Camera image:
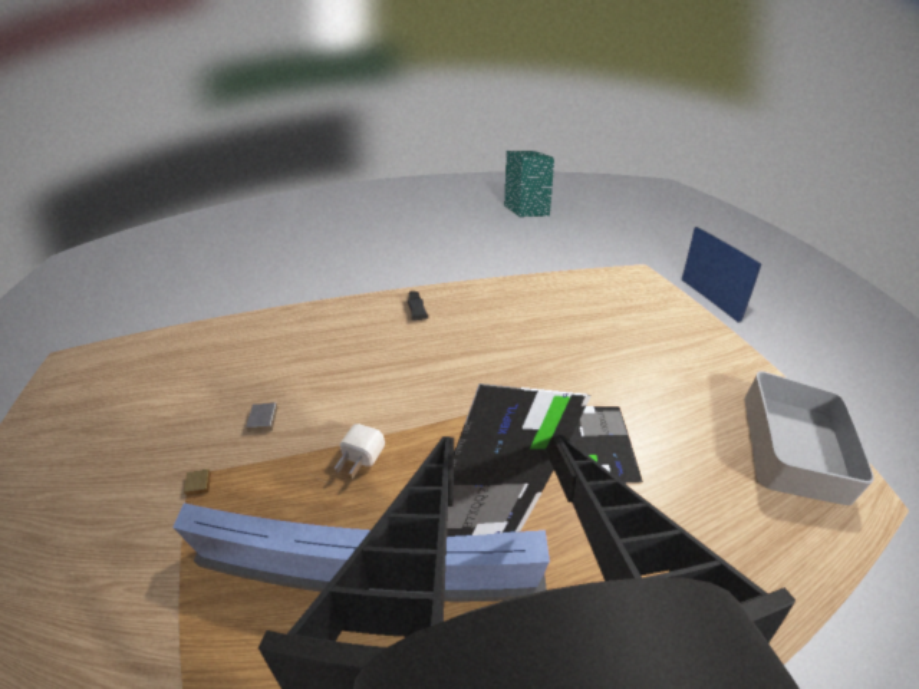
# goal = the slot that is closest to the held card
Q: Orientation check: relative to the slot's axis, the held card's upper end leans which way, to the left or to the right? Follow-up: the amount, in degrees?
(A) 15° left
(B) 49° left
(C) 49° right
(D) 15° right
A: D
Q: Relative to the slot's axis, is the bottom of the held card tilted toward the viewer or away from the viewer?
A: Toward
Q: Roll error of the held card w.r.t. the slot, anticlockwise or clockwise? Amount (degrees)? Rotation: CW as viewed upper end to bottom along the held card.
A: 16° anticlockwise
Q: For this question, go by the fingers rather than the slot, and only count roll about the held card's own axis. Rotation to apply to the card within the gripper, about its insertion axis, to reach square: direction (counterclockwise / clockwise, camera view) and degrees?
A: clockwise, 18°
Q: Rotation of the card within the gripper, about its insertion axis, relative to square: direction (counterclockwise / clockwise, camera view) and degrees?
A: counterclockwise, 18°
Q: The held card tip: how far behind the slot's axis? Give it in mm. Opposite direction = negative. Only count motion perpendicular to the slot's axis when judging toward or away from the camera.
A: 3.9
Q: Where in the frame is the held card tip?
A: [473, 534]
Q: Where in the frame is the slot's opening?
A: [473, 552]
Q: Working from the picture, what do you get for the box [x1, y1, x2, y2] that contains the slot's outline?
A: [423, 549, 523, 552]
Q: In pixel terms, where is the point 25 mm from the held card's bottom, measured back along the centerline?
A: [490, 501]
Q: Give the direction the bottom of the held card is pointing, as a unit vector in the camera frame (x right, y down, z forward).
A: [-0.29, 0.89, 0.34]
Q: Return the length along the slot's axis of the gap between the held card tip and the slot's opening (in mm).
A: 13.0
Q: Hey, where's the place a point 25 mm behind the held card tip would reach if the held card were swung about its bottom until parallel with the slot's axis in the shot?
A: [475, 510]
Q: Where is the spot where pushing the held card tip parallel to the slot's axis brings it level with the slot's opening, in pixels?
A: [473, 545]
